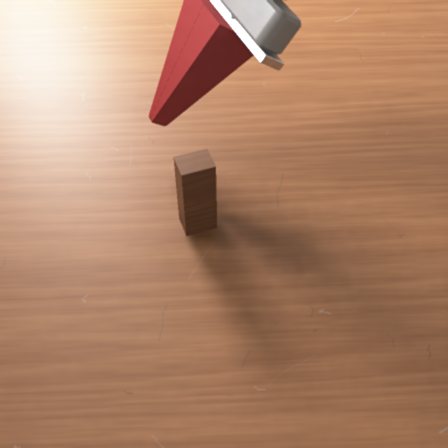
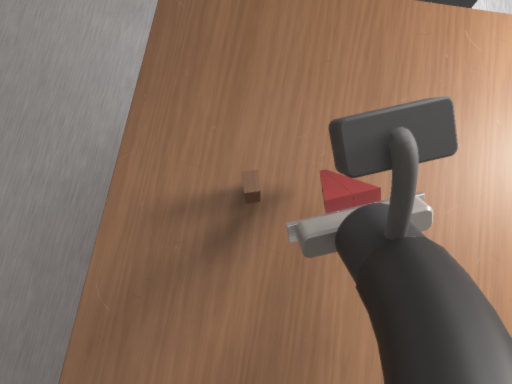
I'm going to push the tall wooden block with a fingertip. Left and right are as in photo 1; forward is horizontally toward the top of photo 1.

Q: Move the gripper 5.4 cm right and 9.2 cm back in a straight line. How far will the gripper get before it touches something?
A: About 6.8 cm
